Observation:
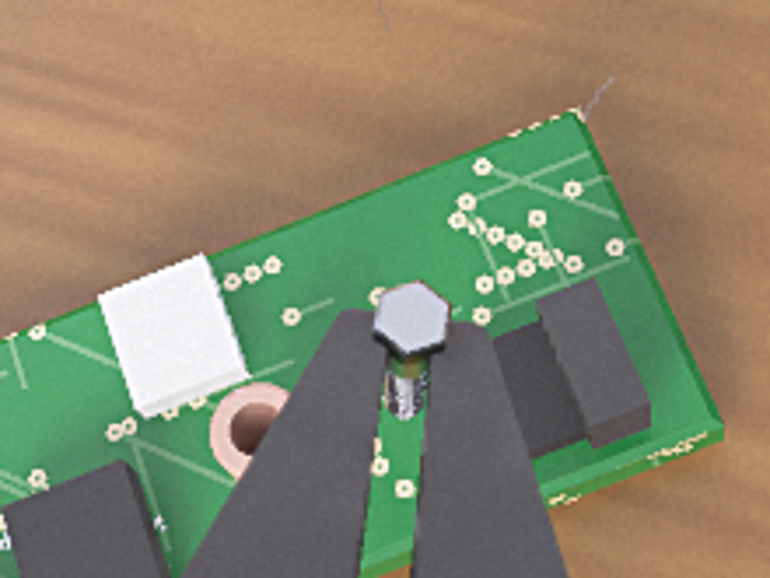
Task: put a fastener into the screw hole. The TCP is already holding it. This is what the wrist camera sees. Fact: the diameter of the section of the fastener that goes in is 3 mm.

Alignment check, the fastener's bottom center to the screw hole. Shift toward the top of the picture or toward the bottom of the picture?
down
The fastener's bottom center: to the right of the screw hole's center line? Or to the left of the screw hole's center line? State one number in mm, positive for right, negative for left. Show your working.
Bottom at [404, 399], screw hole at [256, 429]
Gap along the axis ≈ 1.5 mm
Pushed straight in, it lands at [406, 405]
Its miss has a component of 150.4 px right
Scale that way ≈ 13.49 px/mm
Offset = 150.4 / 13.49 = 11.1 mm
So: +11.1
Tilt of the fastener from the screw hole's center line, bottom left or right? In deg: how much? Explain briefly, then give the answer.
Bottom at [404, 399]
10 mm back along its center line: [408, 358]
If it were straight, that would be at [385, 361]
The difference has a component of 22.9 px right
At about 14.75 px/mm, that's 22.9 / 14.75 = 1.6 mm
Its top leans asin(1.6 / 10) = 9° that way, so its bottom points left
So: left, 9°
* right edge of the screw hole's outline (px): [284, 428]
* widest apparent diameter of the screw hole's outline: 56 px
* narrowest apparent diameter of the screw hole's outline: 53 px
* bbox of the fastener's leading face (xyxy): [383, 379, 424, 419]
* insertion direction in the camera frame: [0.17, 0.35, 0.92]
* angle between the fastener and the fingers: 46°
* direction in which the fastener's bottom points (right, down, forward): [0.02, 0.37, 0.93]
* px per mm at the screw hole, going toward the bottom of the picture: 13.3
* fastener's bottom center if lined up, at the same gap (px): [252, 424]
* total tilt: 9°
